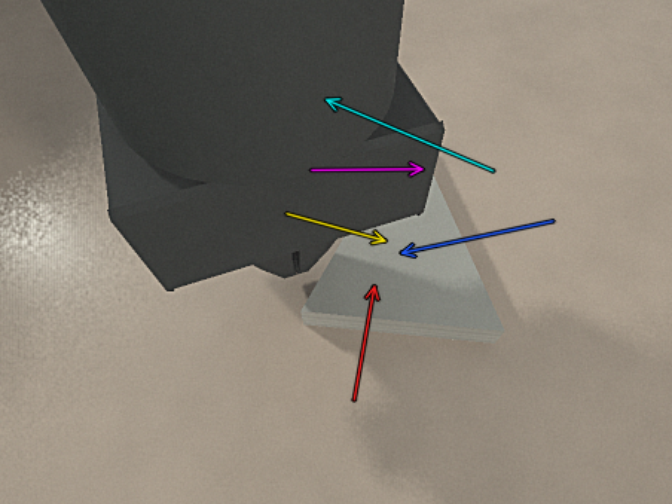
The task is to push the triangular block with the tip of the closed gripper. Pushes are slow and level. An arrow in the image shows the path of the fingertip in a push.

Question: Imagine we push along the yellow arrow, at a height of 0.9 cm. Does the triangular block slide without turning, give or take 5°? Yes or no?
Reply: Yes
